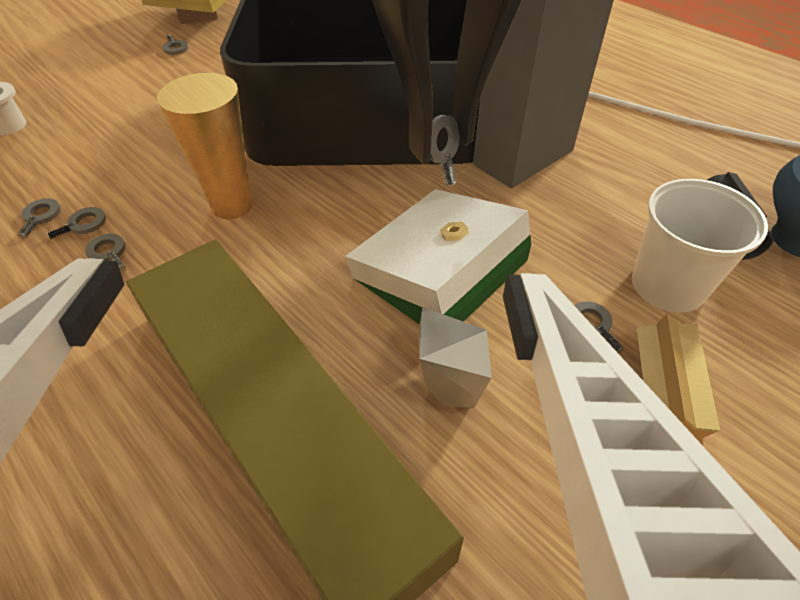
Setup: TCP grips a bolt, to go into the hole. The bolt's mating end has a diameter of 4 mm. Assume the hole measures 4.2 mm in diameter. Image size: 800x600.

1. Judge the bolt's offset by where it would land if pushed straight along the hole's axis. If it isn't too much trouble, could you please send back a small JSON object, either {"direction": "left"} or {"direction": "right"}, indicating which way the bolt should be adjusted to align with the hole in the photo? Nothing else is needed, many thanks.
{"direction": "left"}
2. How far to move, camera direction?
3.7 mm away from the camera.
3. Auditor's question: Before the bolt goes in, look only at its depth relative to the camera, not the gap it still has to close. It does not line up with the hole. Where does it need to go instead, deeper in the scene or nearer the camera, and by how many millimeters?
Deeper in the scene, 3.7 mm
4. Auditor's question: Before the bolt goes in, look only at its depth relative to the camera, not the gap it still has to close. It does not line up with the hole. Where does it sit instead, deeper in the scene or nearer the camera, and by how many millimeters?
Nearer the camera, 3.7 mm
